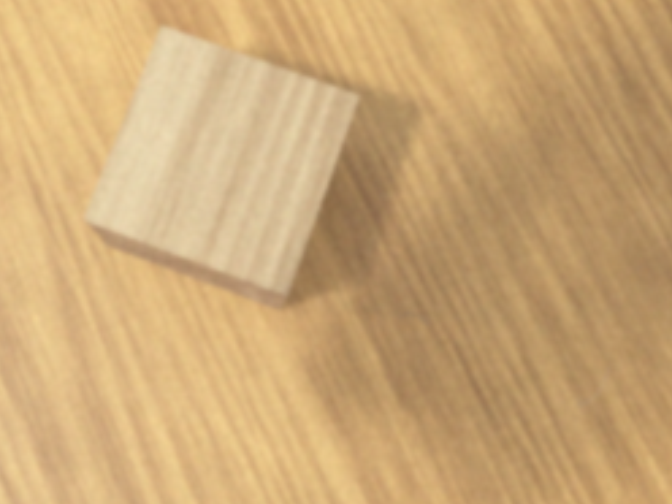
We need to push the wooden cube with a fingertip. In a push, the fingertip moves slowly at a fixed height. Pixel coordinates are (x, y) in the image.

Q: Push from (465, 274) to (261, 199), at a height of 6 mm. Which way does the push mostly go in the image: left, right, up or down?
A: left

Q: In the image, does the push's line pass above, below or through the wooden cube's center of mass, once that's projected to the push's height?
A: Through it

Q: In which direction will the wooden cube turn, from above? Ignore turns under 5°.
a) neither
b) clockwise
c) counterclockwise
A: a
